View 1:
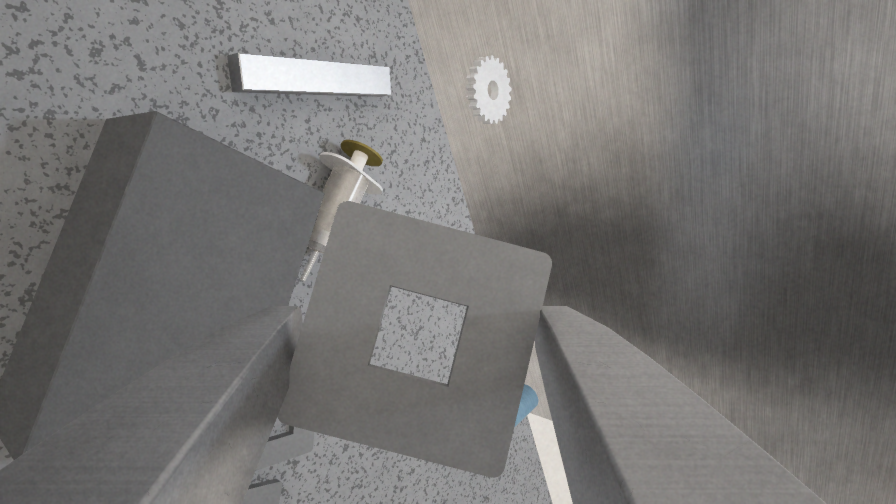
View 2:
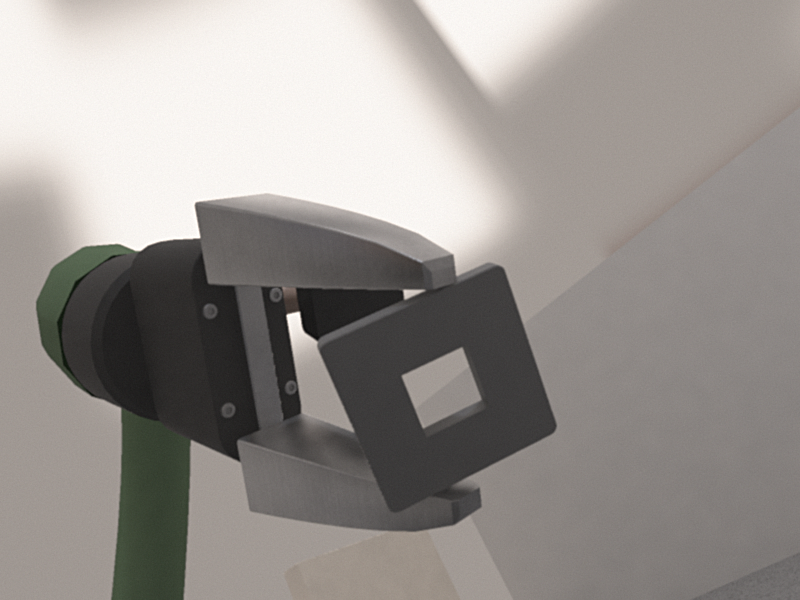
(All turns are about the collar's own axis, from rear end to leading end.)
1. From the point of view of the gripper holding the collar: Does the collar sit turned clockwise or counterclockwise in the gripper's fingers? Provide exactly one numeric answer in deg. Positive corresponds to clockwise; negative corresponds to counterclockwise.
15
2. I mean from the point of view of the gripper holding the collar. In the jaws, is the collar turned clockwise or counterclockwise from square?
clockwise
